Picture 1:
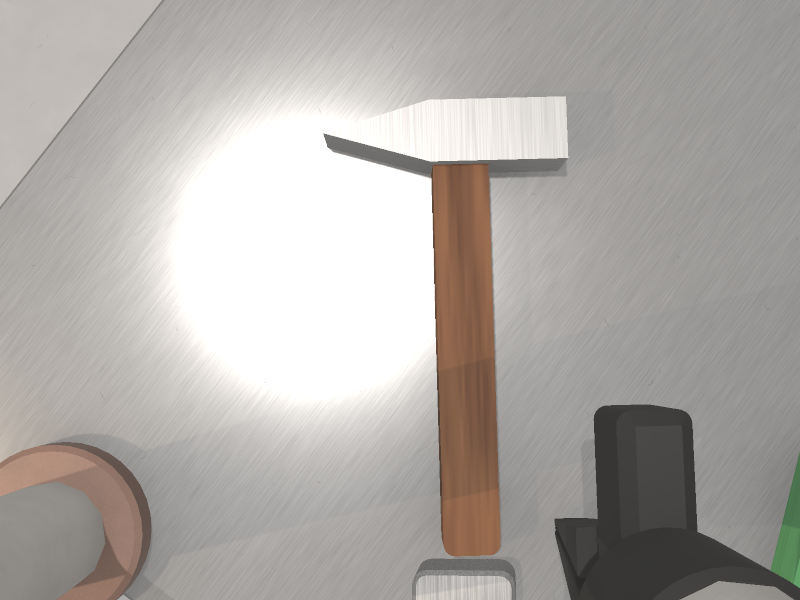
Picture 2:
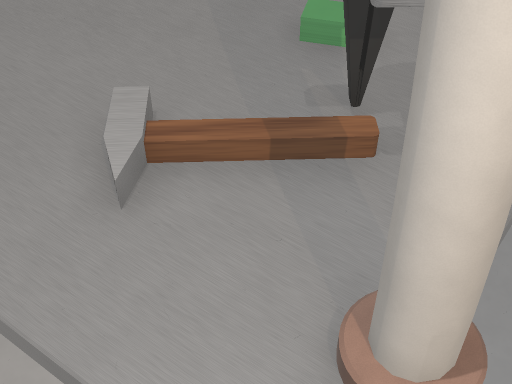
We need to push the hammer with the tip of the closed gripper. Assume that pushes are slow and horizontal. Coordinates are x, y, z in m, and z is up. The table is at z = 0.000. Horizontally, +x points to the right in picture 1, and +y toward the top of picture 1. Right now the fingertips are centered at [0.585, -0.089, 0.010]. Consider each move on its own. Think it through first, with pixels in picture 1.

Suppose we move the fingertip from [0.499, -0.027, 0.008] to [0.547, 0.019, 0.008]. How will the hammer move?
Center of mass: [466, 158]
Path: [398, 402] to [491, 312]
Looking along the push, its line passes 0.065 m right of the center of mass.
Pushing on the right turns it counterclockwise.
Answer: It slides, and turns counterclockwise by about 20° (seen from above).

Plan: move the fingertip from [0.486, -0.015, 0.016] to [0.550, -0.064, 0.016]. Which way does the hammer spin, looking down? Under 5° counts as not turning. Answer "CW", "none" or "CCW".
Center of mass: [466, 158]
Path: [371, 378] to [498, 478]
Looking along the push, its line passes 0.119 m right of the center of mass.
Pushing on the right turns it counterclockwise.
Answer: CCW
